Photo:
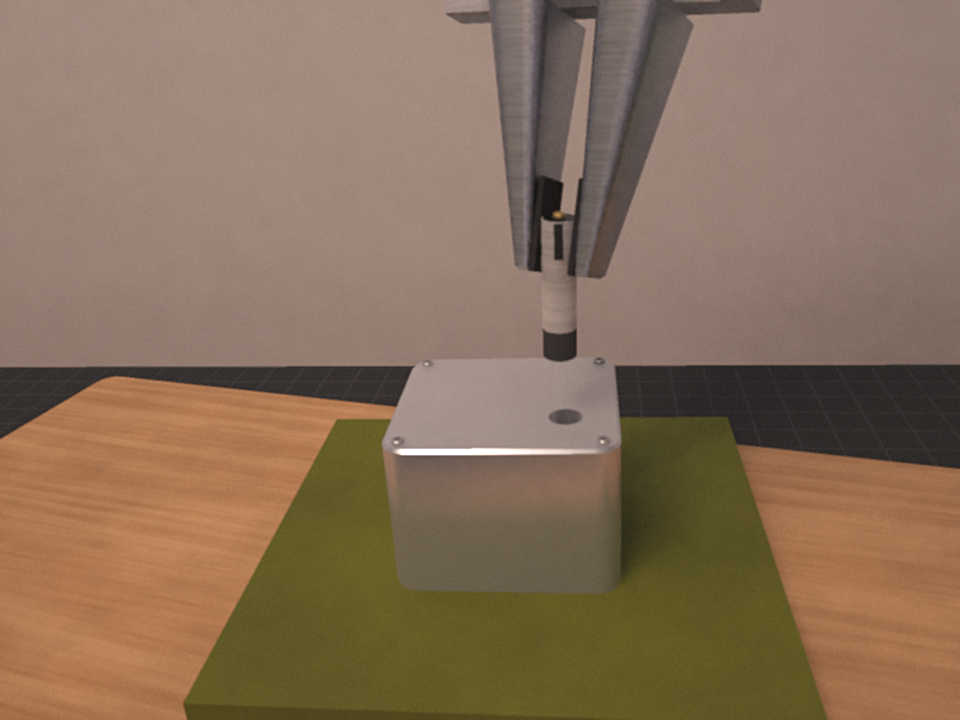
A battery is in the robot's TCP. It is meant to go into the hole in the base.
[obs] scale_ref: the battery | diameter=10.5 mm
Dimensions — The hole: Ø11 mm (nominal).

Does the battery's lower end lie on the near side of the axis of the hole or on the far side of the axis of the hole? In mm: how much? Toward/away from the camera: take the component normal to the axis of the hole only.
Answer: near side, 2.5 mm
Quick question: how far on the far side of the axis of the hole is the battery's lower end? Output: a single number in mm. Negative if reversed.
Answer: -2.5
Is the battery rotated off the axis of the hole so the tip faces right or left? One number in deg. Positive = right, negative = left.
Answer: -1
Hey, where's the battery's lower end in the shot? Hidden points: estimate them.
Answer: [560, 355]
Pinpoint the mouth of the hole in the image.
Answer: [565, 416]
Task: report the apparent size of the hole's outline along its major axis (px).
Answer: 34 px
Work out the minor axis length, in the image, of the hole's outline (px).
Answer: 16 px
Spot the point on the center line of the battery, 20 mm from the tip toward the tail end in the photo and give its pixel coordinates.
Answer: [559, 295]
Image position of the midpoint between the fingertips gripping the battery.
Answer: [559, 274]
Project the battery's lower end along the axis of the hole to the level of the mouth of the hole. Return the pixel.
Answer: [561, 420]
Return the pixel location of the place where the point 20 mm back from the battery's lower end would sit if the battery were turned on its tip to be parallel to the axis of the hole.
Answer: [558, 295]
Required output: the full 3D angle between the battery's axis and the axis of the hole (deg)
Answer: 1 degree
